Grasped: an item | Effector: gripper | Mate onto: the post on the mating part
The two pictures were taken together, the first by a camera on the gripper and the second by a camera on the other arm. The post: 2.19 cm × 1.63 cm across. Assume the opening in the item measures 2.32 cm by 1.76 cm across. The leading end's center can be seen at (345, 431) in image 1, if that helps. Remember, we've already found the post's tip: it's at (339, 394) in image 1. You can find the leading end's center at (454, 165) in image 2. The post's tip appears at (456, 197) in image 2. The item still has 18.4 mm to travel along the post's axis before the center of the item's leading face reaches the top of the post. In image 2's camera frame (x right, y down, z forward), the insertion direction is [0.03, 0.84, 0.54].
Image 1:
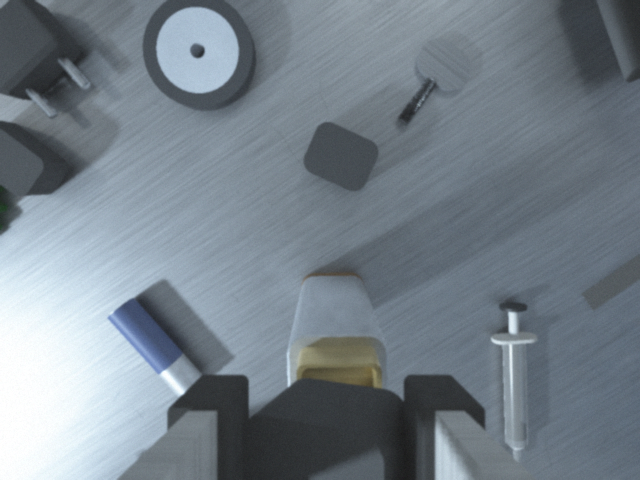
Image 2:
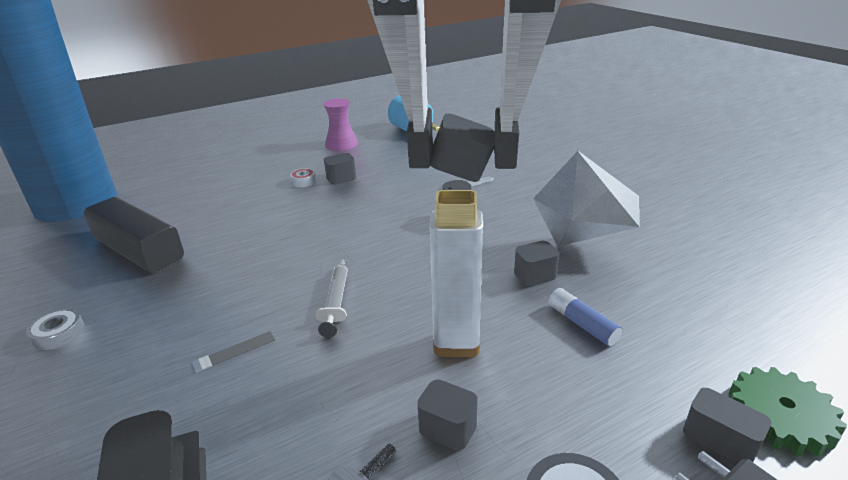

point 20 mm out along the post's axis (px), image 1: (341, 434)
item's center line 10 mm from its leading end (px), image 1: (329, 453)
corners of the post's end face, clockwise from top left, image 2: (436, 190), (476, 190), (477, 204), (435, 204)
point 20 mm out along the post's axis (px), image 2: (456, 162)
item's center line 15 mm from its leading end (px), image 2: (465, 140)
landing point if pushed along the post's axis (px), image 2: (454, 196)
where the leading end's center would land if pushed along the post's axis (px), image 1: (342, 395)
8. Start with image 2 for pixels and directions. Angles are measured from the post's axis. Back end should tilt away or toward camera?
away
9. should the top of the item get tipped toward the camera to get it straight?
no
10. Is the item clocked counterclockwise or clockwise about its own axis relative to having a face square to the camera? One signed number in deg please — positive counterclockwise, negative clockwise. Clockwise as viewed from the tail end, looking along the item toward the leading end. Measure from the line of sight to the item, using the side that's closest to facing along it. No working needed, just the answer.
8.4
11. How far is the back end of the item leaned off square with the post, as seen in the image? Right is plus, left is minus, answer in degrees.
20.7°
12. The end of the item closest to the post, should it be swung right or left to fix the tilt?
It should be swung right.
